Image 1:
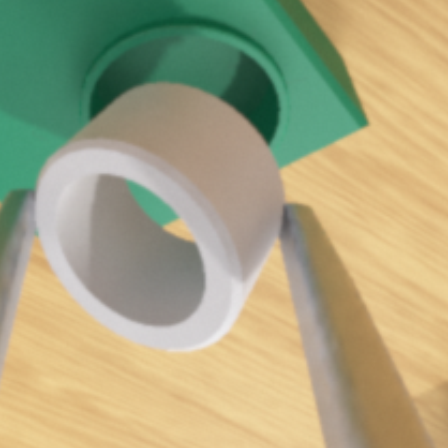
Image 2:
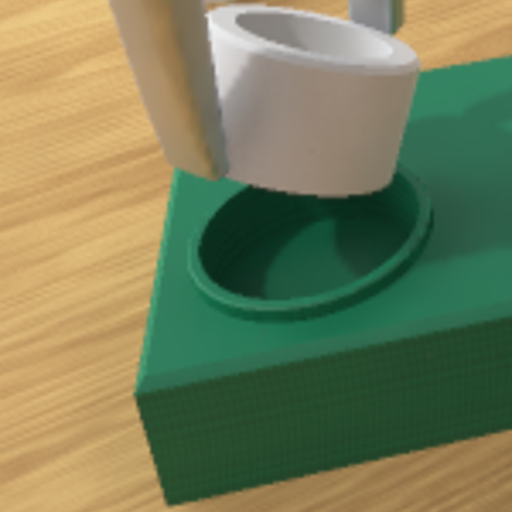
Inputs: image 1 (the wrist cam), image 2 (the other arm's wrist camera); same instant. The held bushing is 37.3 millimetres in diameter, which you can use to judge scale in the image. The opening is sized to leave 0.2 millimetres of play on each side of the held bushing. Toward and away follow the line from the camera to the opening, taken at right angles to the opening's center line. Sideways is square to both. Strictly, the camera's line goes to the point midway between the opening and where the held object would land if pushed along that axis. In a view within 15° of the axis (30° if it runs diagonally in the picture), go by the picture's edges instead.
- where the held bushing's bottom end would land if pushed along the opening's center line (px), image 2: [298, 220]
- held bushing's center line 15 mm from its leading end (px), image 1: [145, 226]
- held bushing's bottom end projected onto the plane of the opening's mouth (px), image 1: [183, 125]
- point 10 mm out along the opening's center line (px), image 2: [300, 177]
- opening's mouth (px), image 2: [310, 224]
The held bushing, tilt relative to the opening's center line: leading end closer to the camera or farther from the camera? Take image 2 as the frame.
closer
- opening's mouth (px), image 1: [183, 115]
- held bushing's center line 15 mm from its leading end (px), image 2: [305, 70]
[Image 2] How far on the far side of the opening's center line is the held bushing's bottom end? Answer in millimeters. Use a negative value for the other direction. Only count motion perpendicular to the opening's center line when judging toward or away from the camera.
1.9
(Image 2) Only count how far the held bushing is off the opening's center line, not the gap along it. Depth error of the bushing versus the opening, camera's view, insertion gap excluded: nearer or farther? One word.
farther
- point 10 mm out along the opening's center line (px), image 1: [185, 150]
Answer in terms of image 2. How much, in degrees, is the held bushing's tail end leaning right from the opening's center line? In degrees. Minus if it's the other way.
25
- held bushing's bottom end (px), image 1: [185, 177]
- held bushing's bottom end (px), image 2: [284, 155]
